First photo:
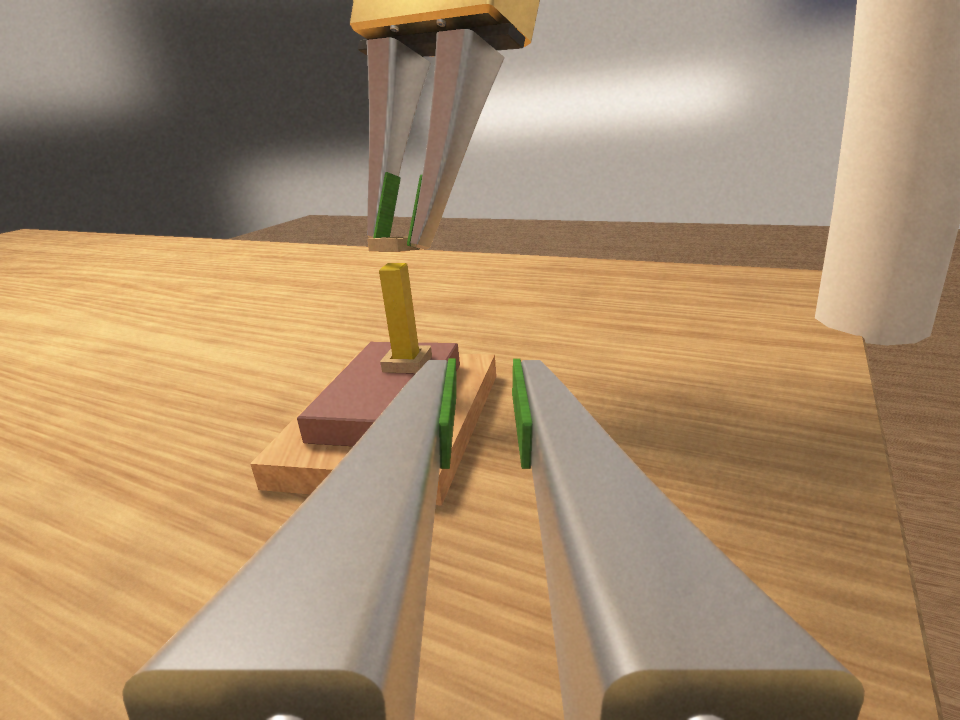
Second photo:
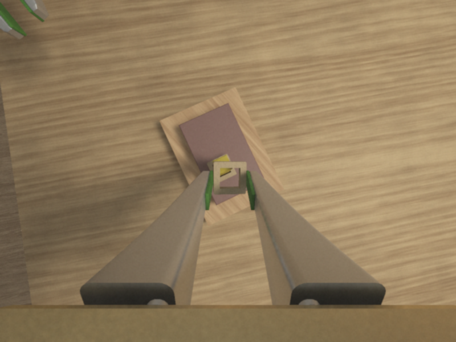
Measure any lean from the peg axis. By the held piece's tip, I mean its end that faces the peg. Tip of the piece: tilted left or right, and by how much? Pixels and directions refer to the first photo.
Left by 4°
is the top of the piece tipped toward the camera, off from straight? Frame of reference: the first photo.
no
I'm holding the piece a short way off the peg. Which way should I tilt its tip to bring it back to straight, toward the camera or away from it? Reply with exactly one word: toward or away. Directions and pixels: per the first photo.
away
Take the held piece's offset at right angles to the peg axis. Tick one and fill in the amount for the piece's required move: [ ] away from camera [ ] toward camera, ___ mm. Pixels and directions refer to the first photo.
Toward camera, 10.4 mm
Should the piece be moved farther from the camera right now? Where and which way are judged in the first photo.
No
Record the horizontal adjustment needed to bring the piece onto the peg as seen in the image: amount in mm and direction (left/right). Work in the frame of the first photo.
4.2 mm left
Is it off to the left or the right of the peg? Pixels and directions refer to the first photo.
right
